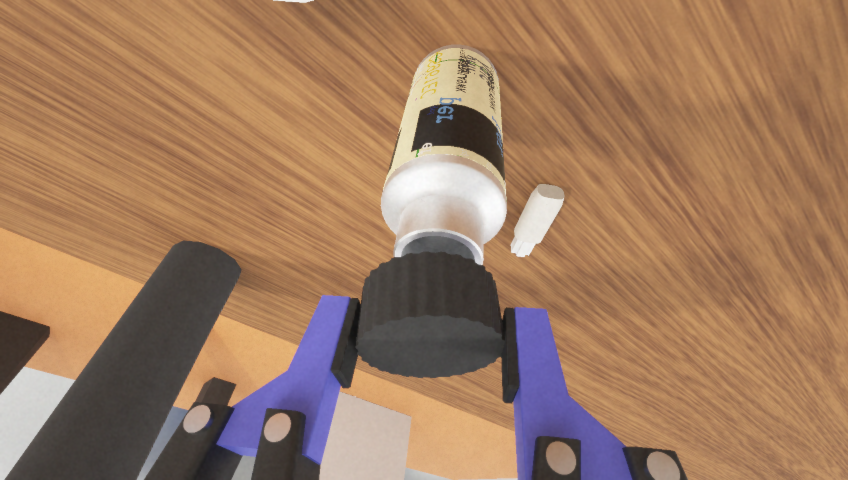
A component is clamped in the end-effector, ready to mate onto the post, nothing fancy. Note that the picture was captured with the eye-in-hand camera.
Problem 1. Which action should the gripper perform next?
Swing the component's back end 7° left, pivoting on its leading end. Shift the component 1 mm right and 3 mm away from the camera. Then slide it straight on.
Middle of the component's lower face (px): (429, 292)
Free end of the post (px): (437, 260)
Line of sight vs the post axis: 53°
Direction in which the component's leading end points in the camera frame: [-0.01, -0.76, 0.65]
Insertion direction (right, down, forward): [0.11, -0.76, 0.64]
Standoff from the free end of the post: 13 mm
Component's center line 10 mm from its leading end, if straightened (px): (425, 329)
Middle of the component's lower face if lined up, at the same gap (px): (433, 300)
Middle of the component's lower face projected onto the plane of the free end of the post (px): (434, 252)
